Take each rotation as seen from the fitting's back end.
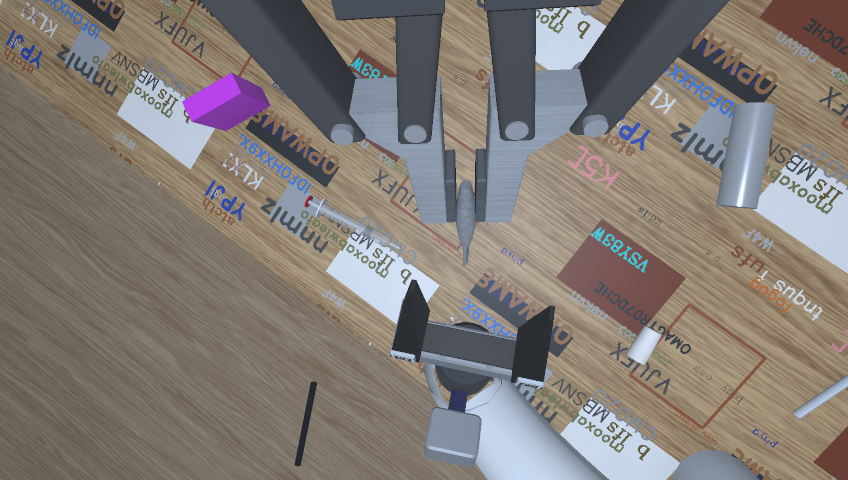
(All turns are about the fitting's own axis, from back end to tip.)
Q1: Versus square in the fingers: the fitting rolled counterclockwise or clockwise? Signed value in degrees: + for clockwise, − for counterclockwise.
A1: 14.2
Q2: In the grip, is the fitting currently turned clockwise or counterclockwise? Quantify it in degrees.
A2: 14.2 degrees clockwise
